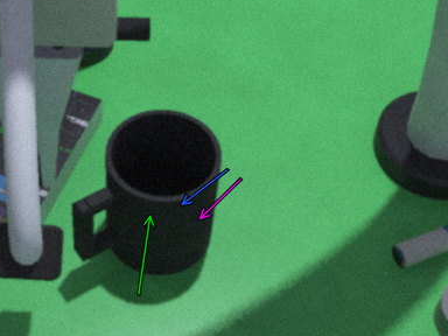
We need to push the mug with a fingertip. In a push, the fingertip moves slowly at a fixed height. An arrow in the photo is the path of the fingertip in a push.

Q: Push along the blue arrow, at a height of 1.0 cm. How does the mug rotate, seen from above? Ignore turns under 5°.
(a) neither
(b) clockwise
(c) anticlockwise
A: a
